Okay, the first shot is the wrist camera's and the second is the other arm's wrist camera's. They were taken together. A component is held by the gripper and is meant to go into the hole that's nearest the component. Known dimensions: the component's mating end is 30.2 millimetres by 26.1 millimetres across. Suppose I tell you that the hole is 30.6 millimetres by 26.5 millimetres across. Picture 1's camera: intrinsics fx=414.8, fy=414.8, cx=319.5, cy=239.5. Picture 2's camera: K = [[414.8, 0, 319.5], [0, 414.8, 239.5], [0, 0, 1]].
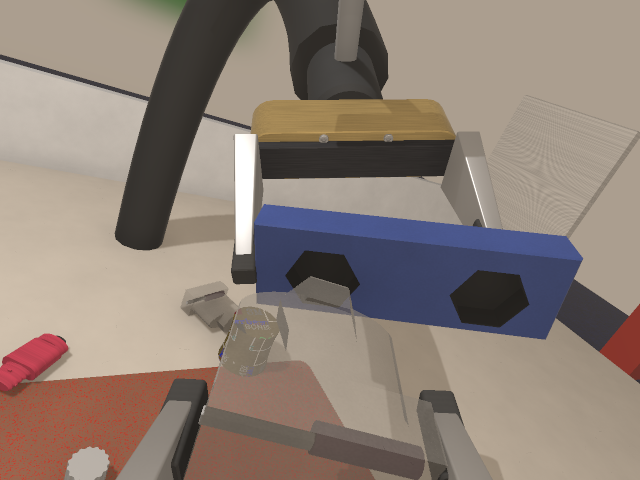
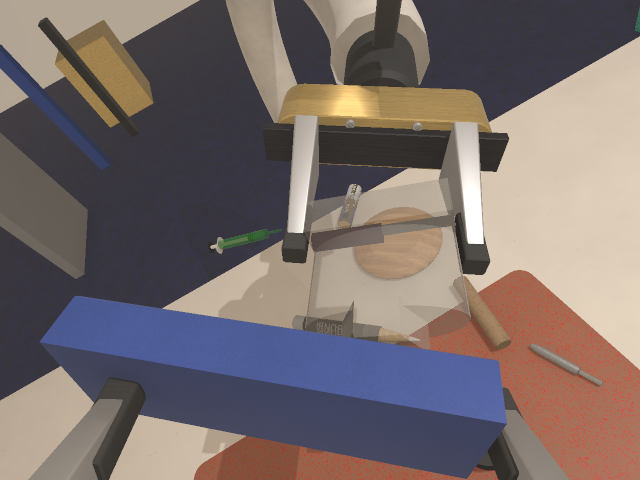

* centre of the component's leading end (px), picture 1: (318, 307)
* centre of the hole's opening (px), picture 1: (322, 280)
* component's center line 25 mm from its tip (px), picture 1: (316, 353)
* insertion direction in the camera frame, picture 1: [0.12, -0.51, 0.85]
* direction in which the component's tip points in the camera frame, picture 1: [0.02, -0.47, 0.88]
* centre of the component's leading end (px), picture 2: (384, 355)
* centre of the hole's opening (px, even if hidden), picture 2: (382, 383)
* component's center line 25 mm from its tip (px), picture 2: (383, 293)
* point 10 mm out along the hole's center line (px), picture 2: (384, 354)
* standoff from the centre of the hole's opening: 12.1 mm
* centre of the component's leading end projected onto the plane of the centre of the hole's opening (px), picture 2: (381, 389)
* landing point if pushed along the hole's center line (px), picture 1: (321, 288)
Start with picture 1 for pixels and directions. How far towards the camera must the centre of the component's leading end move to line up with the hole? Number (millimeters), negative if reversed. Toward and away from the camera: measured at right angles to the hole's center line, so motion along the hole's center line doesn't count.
4.0
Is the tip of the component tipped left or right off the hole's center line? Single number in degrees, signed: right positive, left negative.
-5
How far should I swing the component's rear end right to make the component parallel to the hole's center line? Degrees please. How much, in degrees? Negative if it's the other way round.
-5
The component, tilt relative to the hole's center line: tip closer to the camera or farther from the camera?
farther
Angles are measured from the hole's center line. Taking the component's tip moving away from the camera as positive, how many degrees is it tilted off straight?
4°
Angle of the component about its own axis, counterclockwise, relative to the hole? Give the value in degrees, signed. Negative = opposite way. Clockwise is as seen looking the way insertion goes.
-16
